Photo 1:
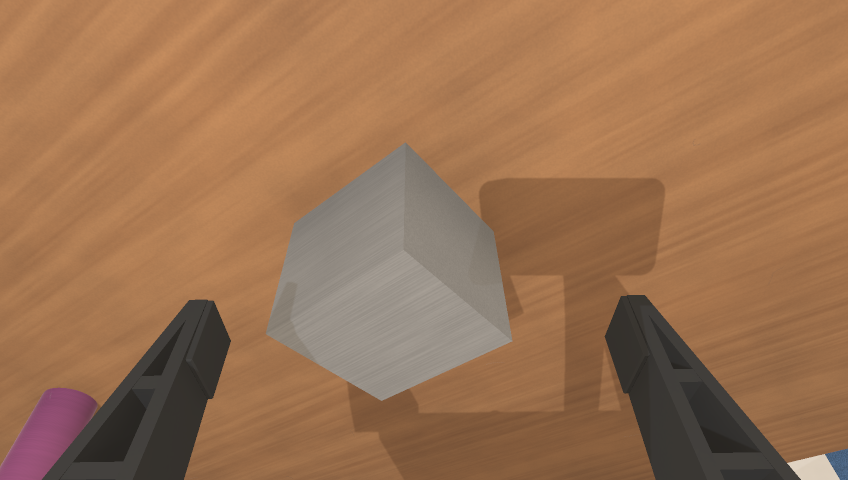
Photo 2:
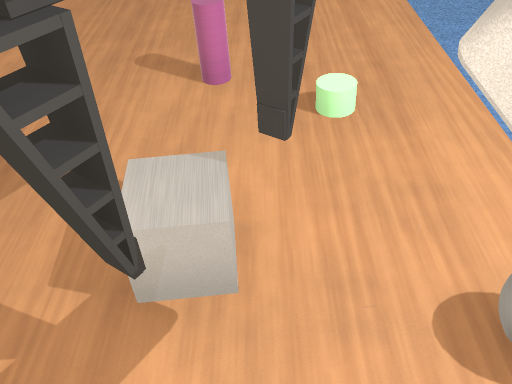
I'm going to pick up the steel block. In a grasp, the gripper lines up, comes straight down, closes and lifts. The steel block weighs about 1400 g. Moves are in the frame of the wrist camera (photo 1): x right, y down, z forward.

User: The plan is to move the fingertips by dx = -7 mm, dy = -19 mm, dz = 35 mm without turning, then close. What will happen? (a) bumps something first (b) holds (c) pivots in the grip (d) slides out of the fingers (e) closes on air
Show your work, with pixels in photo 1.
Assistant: Open fingertips: (244, 244) and (549, 241)
Their height above the table: 35 mm
Way in: clear.
The fingers overlap it by 19 mm from their tips.
They meet a corner or a slope.
That's too steep for friction to hold.
Answer: d

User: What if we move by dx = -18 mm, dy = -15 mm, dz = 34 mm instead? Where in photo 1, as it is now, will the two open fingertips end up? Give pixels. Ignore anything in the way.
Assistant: (209, 257) and (517, 254)

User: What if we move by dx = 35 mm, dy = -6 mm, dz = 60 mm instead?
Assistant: (382, 277) and (647, 274)

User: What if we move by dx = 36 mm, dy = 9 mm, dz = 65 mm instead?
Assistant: (386, 316) and (644, 313)

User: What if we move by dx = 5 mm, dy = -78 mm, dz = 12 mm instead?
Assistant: (256, 27) and (613, 26)
